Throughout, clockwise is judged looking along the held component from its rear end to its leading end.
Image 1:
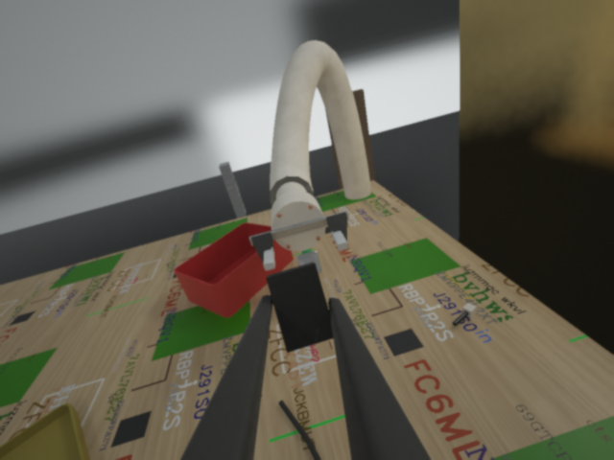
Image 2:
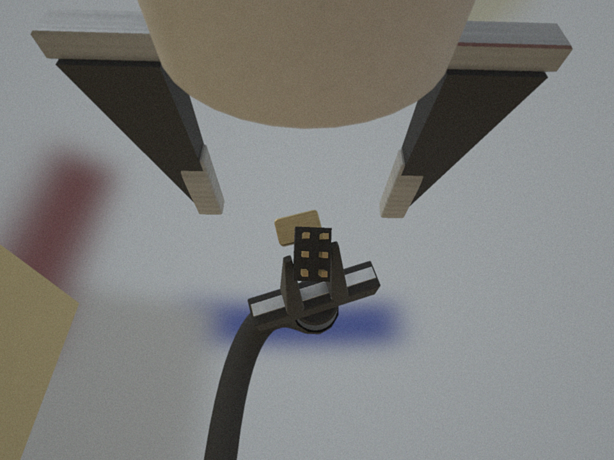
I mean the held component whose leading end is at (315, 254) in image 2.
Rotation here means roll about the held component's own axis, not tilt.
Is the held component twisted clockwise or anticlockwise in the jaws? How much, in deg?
anticlockwise, 19°
